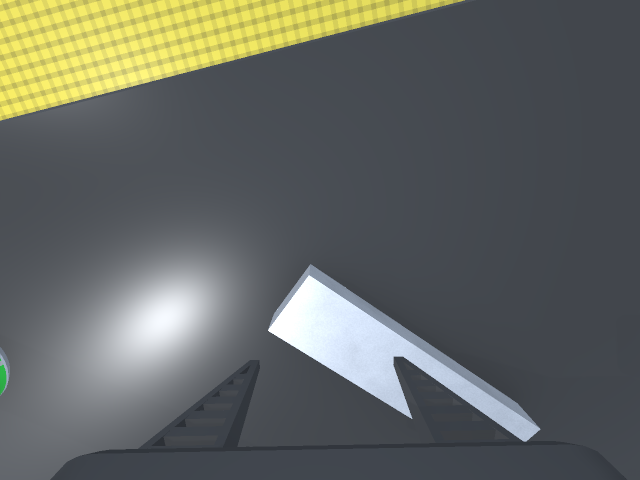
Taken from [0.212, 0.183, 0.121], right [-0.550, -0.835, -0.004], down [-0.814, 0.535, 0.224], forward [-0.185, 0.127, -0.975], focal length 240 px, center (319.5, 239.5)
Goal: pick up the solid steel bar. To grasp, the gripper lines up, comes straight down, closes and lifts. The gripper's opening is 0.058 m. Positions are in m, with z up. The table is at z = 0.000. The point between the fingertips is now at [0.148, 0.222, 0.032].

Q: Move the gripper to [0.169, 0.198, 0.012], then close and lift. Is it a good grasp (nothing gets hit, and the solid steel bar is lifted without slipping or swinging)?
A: No.
